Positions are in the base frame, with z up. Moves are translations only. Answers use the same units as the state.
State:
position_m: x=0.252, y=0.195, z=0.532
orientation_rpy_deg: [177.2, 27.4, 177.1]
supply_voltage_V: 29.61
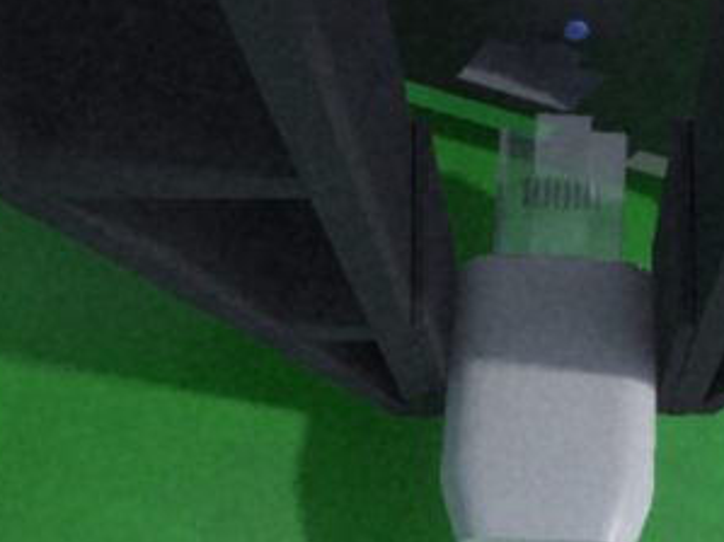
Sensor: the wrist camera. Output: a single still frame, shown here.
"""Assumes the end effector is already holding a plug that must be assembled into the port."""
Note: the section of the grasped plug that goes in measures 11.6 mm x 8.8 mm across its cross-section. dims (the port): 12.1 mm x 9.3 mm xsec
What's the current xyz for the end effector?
x=0.252, y=0.195, z=0.532
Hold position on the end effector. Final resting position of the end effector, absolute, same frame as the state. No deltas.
x=0.252, y=0.195, z=0.532
